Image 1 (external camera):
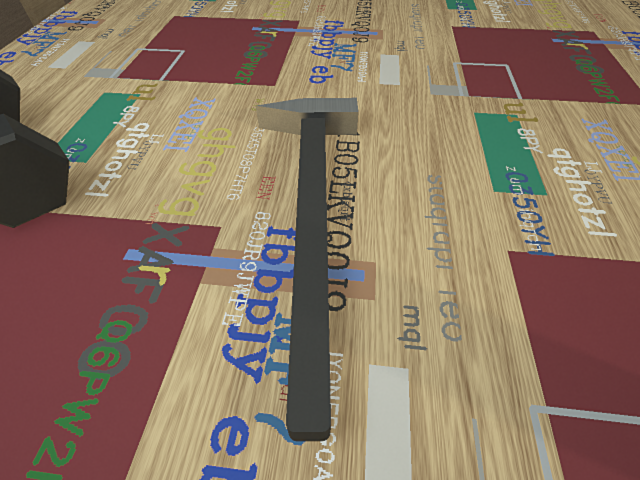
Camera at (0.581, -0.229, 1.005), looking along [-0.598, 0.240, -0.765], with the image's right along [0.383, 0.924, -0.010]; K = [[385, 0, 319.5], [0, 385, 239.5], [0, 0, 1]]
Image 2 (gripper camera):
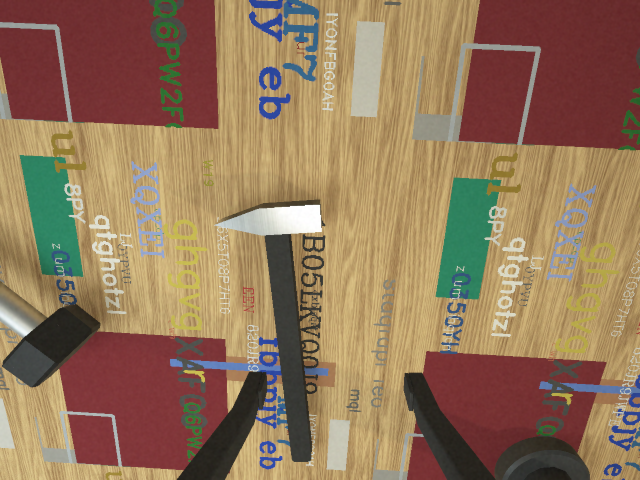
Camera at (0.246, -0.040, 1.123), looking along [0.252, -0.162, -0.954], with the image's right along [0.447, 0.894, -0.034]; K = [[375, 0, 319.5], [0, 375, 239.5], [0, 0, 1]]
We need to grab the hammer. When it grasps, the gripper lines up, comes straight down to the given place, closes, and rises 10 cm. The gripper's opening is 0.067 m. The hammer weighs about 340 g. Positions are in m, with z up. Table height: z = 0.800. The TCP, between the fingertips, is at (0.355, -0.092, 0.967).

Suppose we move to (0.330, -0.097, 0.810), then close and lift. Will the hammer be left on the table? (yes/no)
yes
